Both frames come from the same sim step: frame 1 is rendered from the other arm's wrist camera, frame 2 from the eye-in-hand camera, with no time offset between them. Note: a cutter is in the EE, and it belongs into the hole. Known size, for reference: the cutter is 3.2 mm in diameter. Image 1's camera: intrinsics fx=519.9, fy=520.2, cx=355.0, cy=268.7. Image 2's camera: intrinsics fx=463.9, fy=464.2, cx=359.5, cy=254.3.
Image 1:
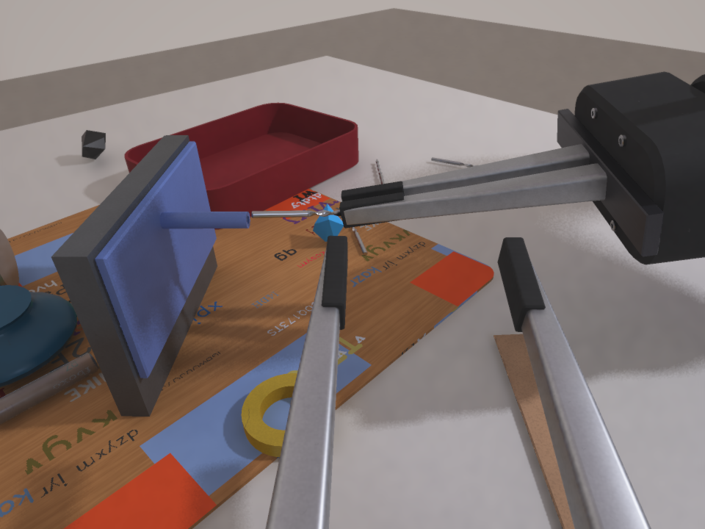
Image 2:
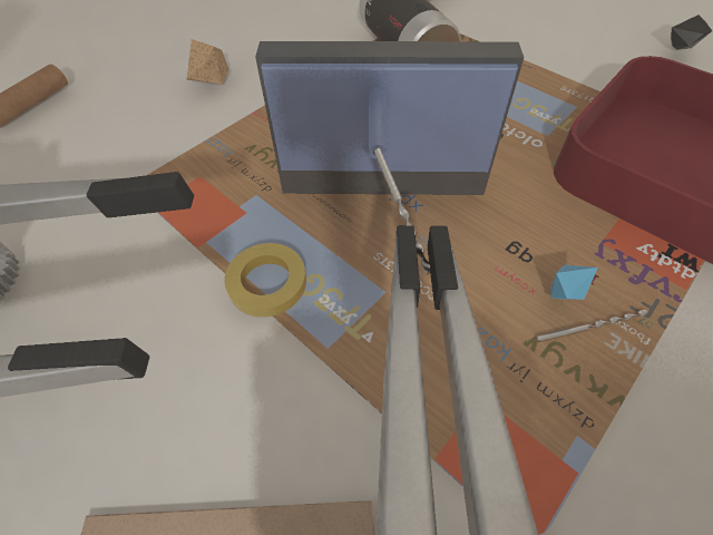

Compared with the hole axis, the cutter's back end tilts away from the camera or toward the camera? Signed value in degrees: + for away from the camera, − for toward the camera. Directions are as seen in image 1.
21
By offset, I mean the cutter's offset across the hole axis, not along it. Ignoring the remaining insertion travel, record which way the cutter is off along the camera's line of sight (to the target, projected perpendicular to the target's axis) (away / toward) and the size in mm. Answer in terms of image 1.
Toward, 2 mm
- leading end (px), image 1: [251, 214]
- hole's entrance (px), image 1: [248, 219]
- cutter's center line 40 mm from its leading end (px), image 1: [335, 213]
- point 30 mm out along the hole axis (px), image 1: [312, 219]
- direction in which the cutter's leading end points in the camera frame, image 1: [-0.95, 0.05, -0.31]
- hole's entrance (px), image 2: [377, 152]
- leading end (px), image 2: [377, 150]
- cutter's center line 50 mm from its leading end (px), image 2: [420, 252]
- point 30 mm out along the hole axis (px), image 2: [377, 204]
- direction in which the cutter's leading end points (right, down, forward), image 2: [-0.30, -0.85, 0.43]
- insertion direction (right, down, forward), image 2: [0.02, -0.80, 0.60]
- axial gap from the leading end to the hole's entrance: 2 mm
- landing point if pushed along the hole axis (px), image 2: [377, 146]
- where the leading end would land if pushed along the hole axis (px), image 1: [247, 214]
